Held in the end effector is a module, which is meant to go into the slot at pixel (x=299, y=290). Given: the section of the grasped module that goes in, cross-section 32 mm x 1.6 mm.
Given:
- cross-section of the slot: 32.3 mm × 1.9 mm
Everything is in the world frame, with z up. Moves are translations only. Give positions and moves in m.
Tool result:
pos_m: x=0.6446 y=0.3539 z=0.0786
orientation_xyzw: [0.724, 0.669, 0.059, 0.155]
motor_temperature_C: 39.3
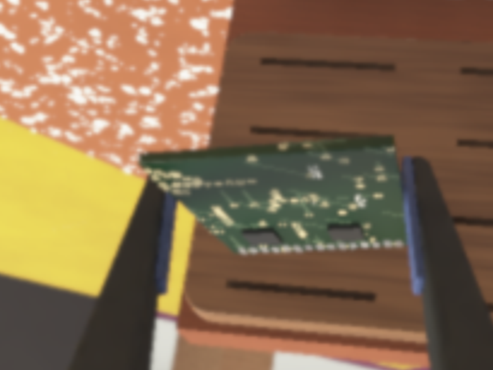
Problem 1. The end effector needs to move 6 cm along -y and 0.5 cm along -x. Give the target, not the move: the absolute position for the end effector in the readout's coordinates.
x=0.6396 y=0.2939 z=0.0786
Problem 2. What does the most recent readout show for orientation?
[0.724, 0.669, 0.059, 0.155]
